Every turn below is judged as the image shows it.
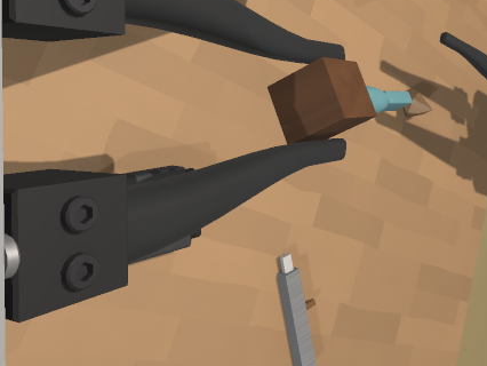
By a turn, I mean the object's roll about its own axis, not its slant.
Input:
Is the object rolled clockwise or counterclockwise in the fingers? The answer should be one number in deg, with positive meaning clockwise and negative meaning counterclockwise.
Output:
-23

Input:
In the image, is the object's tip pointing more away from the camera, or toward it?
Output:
Away

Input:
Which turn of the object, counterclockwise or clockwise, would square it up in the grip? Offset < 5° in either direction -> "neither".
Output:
Clockwise
